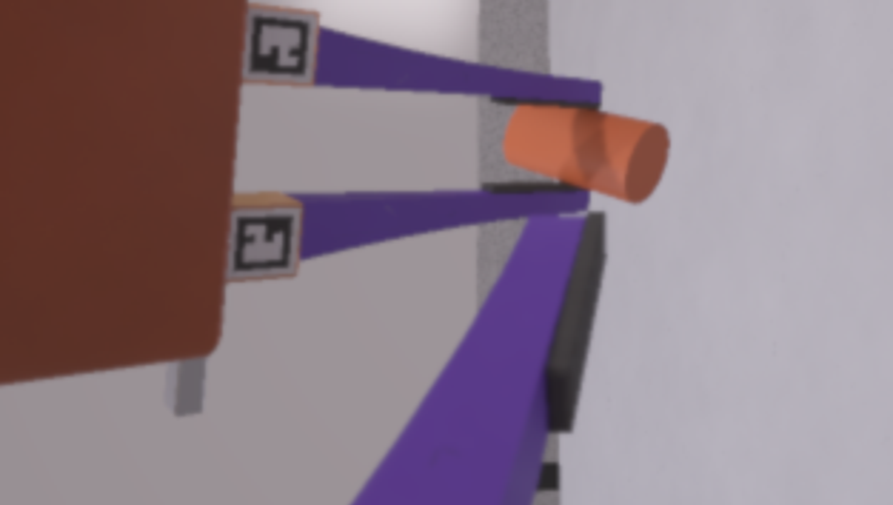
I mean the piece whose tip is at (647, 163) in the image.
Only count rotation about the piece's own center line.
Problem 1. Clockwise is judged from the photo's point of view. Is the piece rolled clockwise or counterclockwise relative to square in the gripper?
clockwise
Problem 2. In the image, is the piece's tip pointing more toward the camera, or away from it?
toward
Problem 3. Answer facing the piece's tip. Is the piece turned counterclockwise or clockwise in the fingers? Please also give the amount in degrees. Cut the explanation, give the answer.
clockwise, 18°
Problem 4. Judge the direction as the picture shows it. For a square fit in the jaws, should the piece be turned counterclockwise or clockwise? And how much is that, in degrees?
counterclockwise, 18°
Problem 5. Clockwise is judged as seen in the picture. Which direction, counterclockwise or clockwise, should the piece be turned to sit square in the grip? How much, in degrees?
counterclockwise, 18°
